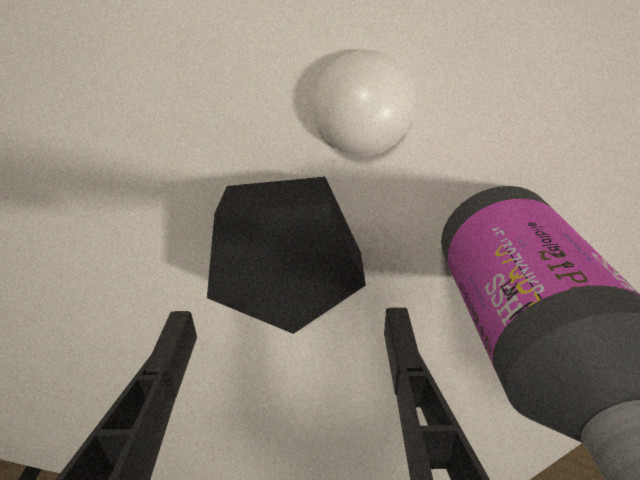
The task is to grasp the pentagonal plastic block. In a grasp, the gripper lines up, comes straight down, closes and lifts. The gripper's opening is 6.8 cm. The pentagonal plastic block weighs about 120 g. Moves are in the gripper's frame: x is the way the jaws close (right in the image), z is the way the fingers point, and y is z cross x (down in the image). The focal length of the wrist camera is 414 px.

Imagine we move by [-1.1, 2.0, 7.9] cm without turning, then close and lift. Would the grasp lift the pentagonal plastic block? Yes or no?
No

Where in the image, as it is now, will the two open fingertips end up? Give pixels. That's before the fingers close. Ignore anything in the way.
[218, 250] and [342, 248]

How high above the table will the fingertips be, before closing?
0.8 cm

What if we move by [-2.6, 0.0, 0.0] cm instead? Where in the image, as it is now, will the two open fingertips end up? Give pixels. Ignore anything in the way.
[122, 325] and [311, 322]

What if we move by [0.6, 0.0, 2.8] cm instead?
[227, 276] and [390, 273]

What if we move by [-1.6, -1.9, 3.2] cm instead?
[165, 233] and [336, 230]

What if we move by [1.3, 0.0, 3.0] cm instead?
[242, 274] and [405, 271]
